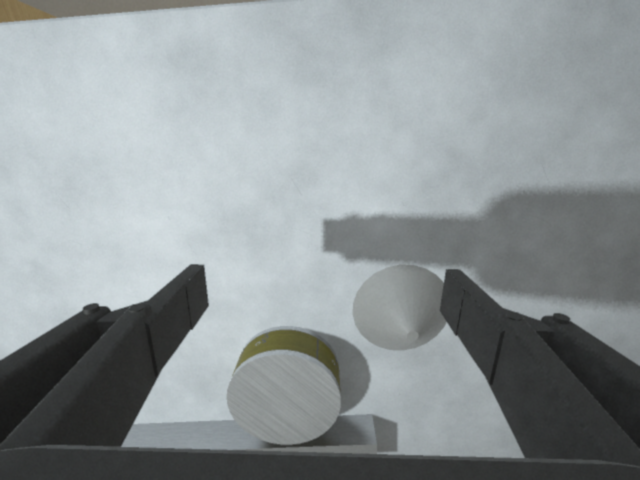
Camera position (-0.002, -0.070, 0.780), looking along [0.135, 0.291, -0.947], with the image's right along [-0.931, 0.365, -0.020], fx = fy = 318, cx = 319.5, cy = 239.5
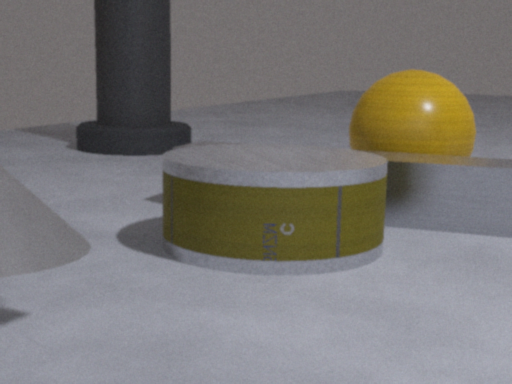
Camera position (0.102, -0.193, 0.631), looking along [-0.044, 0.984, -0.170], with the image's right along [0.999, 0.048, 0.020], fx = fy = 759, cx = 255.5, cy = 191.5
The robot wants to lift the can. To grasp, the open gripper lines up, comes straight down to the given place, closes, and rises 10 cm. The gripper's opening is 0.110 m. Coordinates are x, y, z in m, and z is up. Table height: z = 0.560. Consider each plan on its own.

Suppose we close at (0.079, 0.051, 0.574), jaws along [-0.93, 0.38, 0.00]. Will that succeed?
No

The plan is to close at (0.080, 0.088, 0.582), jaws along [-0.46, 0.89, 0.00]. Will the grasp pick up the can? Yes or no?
Yes

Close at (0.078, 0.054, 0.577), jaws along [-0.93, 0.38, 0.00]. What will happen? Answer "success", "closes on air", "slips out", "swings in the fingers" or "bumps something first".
slips out

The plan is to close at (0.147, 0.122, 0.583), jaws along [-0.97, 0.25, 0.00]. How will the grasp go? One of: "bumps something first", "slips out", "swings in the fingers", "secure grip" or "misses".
bumps something first

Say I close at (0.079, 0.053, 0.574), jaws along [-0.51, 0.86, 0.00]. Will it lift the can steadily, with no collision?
No

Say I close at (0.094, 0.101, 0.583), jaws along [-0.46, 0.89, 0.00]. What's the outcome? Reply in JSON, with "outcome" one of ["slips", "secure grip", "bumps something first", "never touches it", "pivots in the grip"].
{"outcome": "bumps something first"}
